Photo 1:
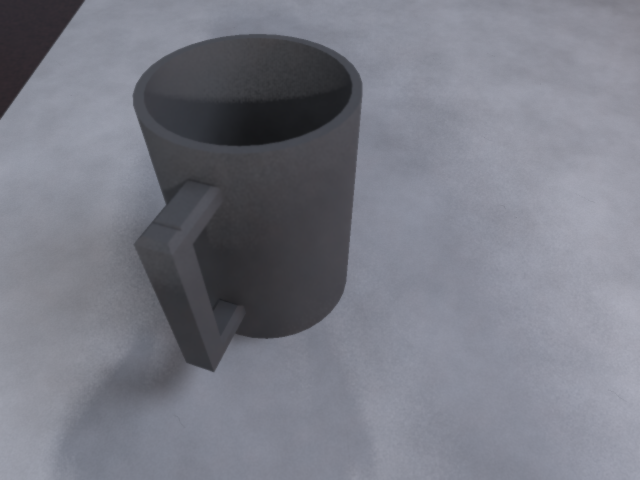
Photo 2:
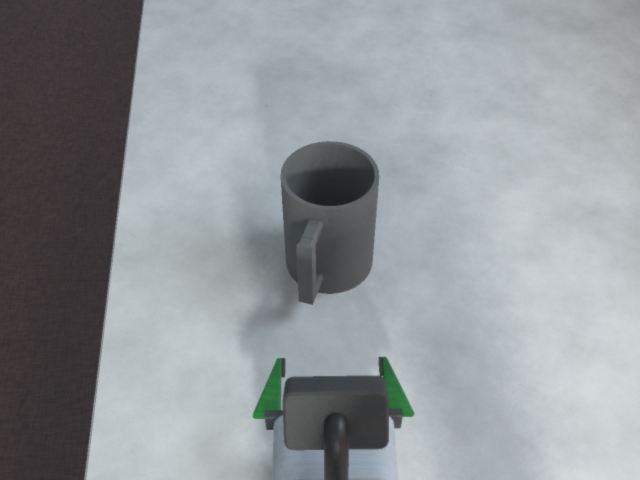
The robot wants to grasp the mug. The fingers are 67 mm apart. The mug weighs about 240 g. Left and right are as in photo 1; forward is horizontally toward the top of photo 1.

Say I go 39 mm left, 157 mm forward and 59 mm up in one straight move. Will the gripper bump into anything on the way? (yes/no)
yes
